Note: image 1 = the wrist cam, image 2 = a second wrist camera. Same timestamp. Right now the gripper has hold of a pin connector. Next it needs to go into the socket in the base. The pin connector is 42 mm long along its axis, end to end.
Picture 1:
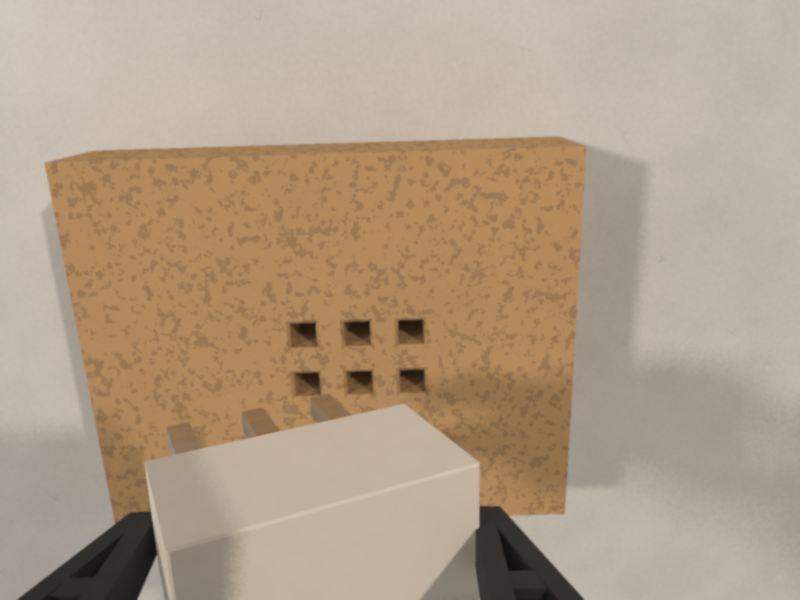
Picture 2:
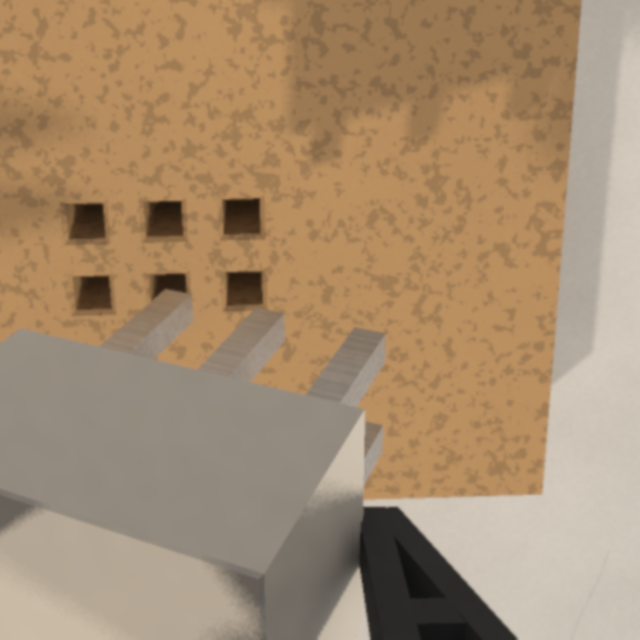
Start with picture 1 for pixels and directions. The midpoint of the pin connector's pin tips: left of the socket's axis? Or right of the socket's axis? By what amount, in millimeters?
Left, 15 mm
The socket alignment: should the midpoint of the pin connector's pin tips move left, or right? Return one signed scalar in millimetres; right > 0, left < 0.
15
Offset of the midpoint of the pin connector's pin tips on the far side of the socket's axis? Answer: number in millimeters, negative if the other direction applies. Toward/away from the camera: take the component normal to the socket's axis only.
5
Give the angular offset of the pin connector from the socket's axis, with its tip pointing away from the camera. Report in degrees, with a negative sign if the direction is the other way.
12
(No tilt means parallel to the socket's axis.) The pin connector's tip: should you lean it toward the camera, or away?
toward
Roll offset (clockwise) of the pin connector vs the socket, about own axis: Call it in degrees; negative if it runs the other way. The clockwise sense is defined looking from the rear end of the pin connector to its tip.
1
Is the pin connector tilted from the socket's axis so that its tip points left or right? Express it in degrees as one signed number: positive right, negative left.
-23
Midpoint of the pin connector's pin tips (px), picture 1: [255, 451]
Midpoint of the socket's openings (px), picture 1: [358, 359]
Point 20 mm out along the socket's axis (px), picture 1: [353, 400]
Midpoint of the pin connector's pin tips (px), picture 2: [271, 368]
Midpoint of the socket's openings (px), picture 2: [165, 256]
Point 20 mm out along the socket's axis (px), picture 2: [153, 310]
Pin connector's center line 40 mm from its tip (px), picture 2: [73, 610]
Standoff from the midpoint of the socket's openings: 38 mm
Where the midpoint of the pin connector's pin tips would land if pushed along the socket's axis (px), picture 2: [266, 253]
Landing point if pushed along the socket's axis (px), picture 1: [289, 362]
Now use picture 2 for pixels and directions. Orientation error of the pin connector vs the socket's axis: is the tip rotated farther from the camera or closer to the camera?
Closer
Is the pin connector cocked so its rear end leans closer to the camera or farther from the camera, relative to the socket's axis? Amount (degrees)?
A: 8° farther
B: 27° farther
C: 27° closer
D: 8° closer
A
